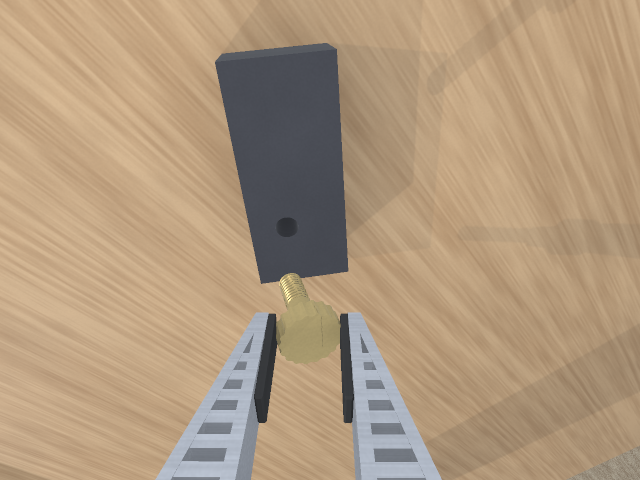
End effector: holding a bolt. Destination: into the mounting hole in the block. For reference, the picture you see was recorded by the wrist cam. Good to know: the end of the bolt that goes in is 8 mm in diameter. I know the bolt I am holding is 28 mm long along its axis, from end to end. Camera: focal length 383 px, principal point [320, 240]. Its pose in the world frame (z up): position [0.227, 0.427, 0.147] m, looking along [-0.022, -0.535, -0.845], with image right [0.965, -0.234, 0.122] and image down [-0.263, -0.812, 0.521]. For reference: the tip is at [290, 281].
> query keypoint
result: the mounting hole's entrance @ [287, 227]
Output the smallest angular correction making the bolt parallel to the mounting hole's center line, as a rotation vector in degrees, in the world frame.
[-2, -9, 0]
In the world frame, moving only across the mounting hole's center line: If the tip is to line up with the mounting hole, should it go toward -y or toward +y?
+y
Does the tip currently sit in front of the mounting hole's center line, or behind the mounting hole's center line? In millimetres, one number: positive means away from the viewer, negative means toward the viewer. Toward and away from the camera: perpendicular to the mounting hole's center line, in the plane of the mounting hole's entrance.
10.7
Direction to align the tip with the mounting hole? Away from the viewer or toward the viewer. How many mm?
10.7 mm toward
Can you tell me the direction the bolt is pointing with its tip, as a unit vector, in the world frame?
[-0.16, 0.04, -0.99]
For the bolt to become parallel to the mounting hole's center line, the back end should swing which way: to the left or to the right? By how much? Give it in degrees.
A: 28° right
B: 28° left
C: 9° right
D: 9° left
D
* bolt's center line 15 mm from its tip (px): [300, 310]
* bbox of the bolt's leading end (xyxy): [279, 272, 300, 290]
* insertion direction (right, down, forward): [-0.12, -0.52, 0.84]
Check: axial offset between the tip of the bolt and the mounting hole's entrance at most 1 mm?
no
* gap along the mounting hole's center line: 19.2 mm
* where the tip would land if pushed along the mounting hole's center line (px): [287, 251]
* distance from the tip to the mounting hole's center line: 10.8 mm
